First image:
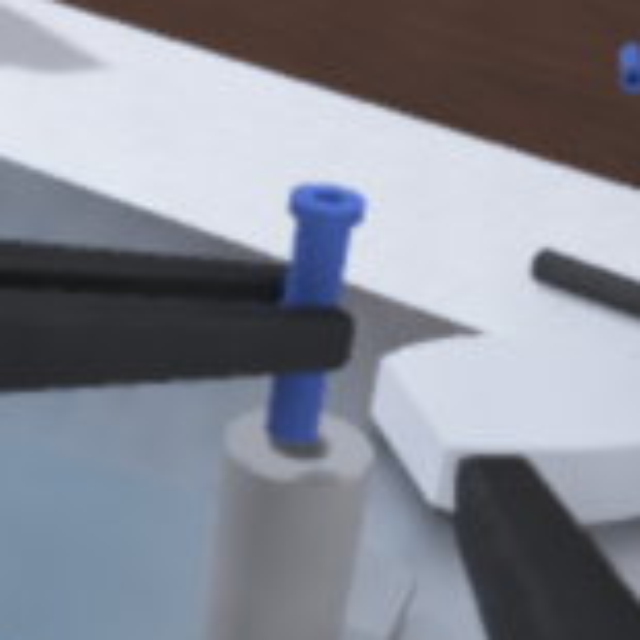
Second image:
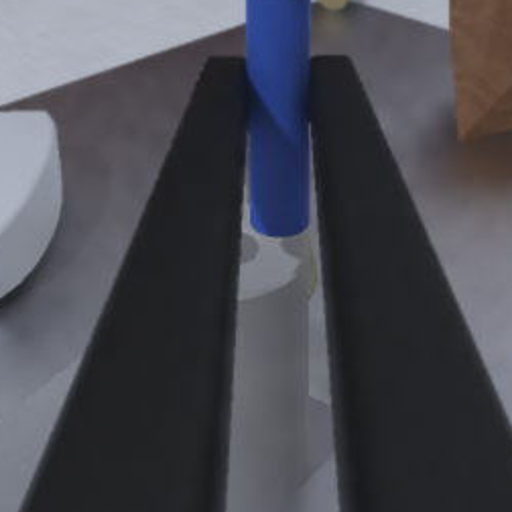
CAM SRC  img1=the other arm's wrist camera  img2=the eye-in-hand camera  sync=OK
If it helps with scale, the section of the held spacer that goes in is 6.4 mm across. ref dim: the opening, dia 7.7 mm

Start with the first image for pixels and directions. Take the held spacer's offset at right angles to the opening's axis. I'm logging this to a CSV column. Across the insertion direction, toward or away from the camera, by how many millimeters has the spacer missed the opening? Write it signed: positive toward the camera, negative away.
7.2

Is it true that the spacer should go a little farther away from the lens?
Yes

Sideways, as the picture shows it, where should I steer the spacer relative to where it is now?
Further right
